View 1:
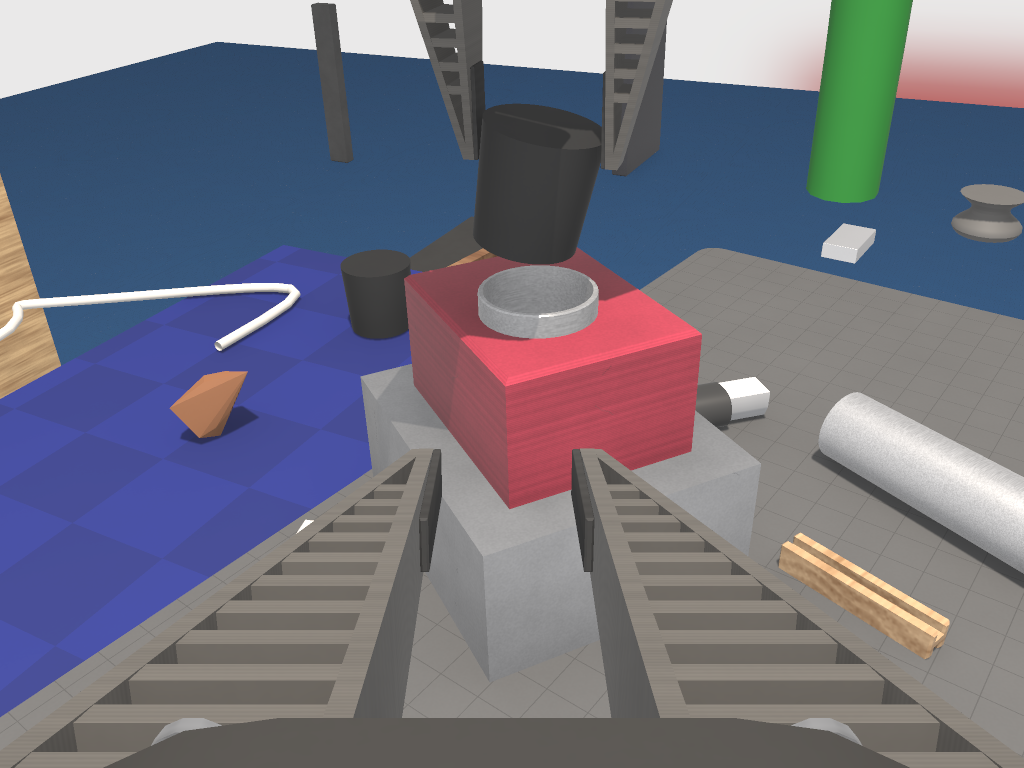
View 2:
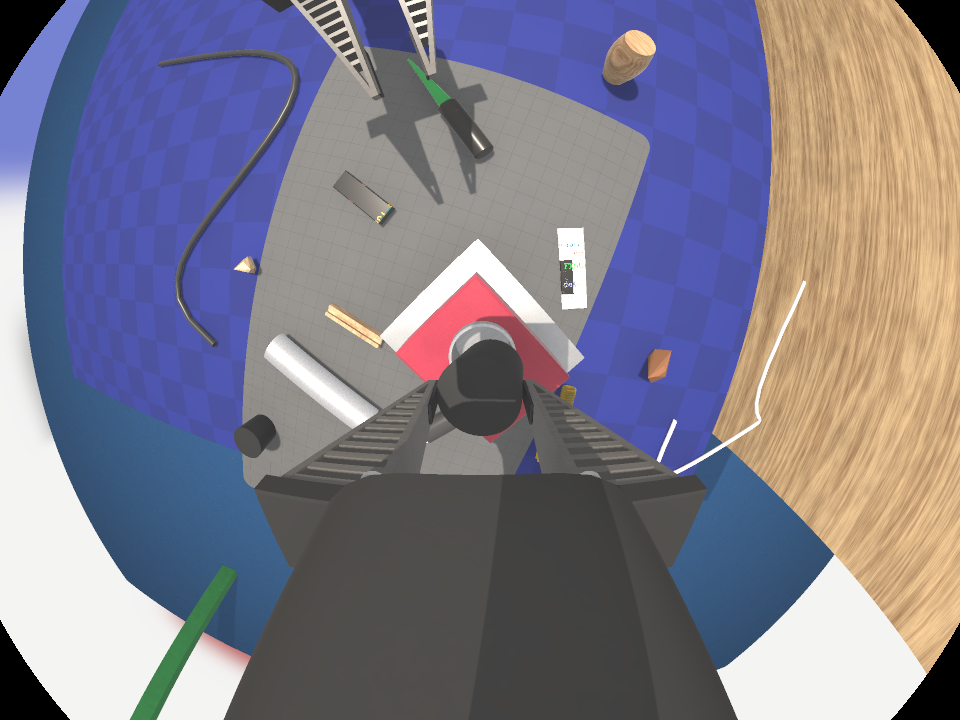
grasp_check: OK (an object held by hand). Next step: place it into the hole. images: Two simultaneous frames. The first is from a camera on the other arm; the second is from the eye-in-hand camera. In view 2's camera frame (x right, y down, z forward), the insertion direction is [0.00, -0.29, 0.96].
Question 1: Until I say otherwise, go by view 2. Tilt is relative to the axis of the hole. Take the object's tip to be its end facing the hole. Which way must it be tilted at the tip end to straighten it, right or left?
left

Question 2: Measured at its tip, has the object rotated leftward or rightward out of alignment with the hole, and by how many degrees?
Rightward, 11°

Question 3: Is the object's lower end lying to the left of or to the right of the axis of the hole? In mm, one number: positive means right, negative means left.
4.0

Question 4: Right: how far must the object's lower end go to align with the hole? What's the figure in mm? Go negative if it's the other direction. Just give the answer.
-4.0

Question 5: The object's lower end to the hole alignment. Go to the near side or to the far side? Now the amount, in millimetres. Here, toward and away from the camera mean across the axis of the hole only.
2.1 mm to the near side

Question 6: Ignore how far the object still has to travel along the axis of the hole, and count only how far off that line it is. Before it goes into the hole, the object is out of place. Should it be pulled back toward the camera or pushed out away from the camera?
Pulled back
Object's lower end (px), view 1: (524, 240)
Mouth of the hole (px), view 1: (537, 288)
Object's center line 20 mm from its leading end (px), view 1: (537, 170)
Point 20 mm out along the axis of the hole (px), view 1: (537, 220)
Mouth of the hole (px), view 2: (482, 357)
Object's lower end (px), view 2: (492, 369)
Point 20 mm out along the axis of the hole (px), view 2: (482, 370)
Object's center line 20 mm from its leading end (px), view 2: (484, 386)
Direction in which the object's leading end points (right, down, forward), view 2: [0.19, -0.29, 0.94]
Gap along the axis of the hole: 13.3 mm
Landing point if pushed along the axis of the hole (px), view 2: (491, 361)
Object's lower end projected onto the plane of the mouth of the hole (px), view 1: (525, 284)

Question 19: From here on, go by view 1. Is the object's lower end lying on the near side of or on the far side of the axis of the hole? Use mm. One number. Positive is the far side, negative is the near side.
3.0

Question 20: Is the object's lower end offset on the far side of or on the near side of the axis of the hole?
Far side
